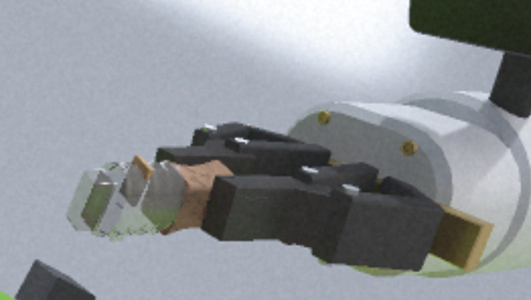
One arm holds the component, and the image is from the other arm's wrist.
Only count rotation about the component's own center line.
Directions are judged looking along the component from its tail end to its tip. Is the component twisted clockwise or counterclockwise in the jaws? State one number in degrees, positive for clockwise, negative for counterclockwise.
-15

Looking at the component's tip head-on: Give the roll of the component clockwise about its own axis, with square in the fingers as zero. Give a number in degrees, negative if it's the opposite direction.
15

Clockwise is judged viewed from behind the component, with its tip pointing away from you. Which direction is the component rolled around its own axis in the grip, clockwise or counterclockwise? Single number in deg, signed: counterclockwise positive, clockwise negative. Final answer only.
15

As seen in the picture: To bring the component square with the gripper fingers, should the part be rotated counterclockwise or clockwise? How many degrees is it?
counterclockwise, 15°
